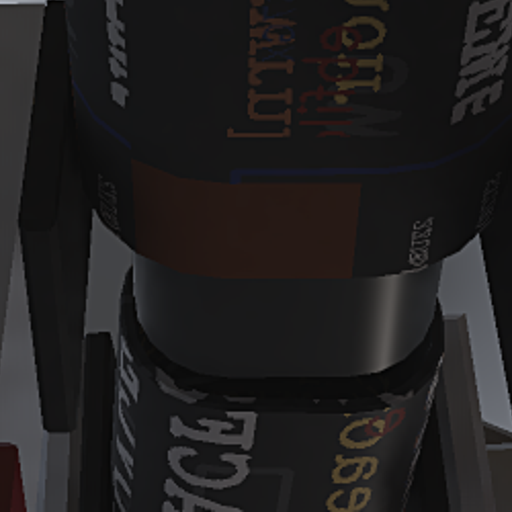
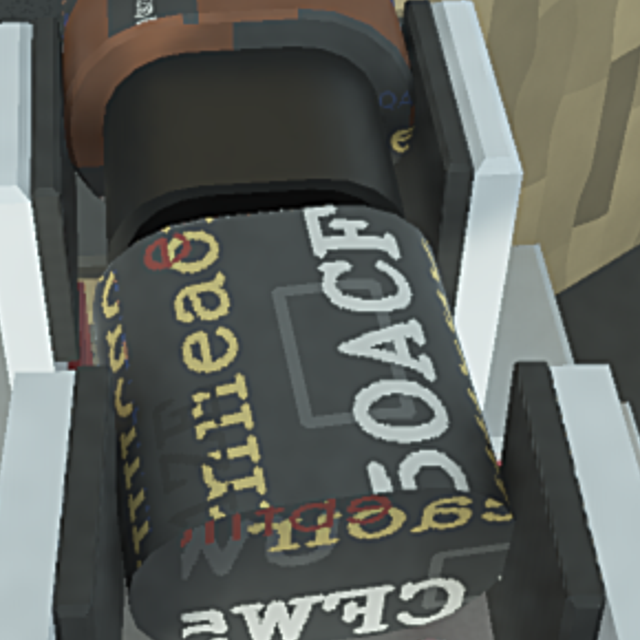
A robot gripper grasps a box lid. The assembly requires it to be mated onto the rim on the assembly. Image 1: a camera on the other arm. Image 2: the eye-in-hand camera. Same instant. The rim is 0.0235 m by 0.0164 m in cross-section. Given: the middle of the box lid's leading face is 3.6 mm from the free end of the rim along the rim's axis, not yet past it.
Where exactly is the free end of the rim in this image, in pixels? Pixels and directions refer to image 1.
[284, 283]

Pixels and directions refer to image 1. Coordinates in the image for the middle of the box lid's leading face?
[283, 308]

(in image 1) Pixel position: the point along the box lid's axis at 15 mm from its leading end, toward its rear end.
[265, 423]

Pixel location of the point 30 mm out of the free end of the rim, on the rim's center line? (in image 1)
[274, 474]

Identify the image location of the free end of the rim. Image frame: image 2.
[259, 261]

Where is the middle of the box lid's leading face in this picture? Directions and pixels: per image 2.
[264, 293]

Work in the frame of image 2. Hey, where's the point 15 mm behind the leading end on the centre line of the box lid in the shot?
[299, 456]

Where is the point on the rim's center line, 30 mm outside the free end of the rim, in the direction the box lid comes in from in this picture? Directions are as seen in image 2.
[302, 581]

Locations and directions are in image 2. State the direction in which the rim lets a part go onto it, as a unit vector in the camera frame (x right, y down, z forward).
[-0.11, -0.68, 0.73]

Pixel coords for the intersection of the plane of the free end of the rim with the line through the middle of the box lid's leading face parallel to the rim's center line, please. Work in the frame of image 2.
[259, 261]

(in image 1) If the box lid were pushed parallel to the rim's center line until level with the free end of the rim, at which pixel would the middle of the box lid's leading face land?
[284, 282]

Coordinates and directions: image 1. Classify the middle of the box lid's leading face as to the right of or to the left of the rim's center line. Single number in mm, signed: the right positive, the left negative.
0.0

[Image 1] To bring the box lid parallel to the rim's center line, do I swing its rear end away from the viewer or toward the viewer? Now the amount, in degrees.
6 deg away

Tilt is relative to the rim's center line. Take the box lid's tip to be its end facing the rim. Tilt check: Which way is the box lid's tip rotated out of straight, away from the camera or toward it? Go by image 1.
The tip is rotated 6° away from the camera.

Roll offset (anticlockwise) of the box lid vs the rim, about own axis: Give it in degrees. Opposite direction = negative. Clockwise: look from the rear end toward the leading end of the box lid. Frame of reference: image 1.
-1

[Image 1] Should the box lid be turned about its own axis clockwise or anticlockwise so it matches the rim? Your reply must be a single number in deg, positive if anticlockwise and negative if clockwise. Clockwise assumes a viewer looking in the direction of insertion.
+1

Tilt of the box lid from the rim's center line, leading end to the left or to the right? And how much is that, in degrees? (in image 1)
4 deg right

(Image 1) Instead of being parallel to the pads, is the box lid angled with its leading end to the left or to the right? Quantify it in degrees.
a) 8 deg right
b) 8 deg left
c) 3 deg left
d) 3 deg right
a

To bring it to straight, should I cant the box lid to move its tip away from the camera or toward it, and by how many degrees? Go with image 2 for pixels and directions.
Tip away from the camera, 6°
